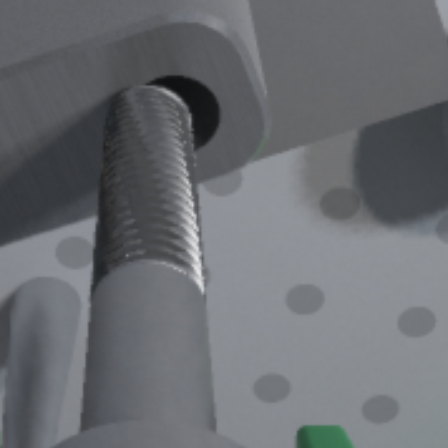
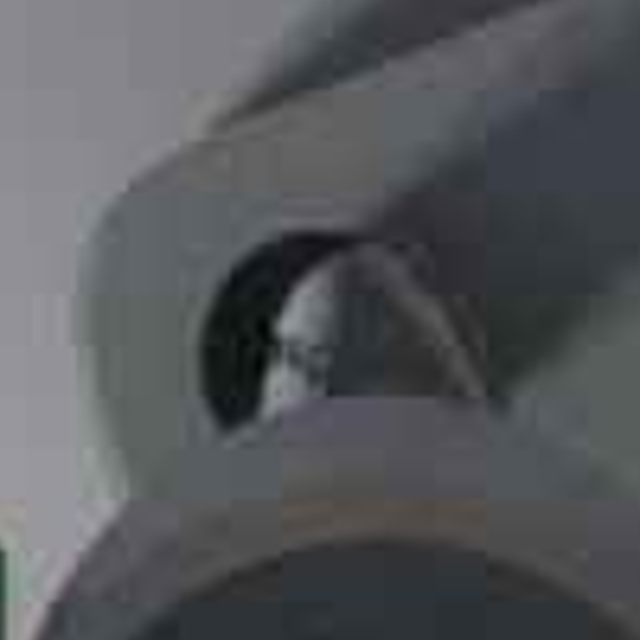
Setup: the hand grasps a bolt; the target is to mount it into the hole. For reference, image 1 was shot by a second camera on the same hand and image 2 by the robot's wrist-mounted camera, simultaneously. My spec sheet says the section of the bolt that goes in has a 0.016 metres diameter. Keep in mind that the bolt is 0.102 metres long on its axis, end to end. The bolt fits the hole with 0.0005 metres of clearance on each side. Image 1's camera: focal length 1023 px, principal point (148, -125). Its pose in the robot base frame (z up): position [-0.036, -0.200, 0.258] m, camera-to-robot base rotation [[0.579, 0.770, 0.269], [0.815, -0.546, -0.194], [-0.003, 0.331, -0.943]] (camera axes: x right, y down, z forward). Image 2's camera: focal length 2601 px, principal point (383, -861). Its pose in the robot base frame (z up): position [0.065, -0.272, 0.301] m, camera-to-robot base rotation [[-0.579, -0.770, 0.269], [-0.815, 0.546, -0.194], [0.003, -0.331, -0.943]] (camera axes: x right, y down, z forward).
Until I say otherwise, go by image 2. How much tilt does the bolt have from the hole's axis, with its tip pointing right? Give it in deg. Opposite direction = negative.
0
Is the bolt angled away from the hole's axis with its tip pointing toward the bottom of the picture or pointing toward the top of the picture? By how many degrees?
Up, 5°
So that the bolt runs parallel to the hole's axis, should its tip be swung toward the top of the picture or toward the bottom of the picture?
Down
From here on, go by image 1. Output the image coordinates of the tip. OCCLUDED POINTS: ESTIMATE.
(148, 122)
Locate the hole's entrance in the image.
(174, 115)
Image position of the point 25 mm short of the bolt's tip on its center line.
(148, 199)
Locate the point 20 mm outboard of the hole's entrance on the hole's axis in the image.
(177, 182)
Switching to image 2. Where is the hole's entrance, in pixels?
(316, 356)
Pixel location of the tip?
(383, 357)
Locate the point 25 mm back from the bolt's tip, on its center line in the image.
(383, 440)
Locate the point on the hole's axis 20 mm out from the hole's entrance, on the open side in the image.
(310, 389)
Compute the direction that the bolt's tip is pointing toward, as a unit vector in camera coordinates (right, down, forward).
[0.00, 0.25, 0.97]
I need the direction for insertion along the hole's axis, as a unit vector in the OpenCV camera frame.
[0.00, 0.33, 0.94]
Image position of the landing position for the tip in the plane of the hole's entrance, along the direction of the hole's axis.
(383, 354)
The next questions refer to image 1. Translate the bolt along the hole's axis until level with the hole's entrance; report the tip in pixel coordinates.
(148, 116)
